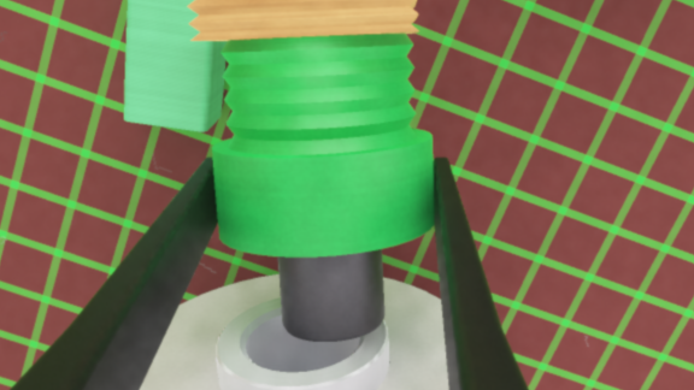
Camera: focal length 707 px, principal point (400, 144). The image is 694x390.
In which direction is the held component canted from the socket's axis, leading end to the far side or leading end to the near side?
near side
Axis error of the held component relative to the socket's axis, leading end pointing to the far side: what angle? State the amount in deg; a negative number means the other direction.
-9
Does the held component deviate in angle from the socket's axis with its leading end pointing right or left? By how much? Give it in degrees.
0 degrees
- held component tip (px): (334, 321)
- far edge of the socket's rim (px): (302, 306)
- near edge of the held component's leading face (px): (336, 341)
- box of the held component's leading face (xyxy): [285, 303, 382, 342]
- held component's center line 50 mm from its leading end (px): (317, 32)
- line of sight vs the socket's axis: 58 degrees
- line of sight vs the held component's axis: 68 degrees
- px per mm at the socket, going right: 5.8
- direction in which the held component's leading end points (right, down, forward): [0.04, 0.99, 0.15]
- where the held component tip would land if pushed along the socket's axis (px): (334, 333)
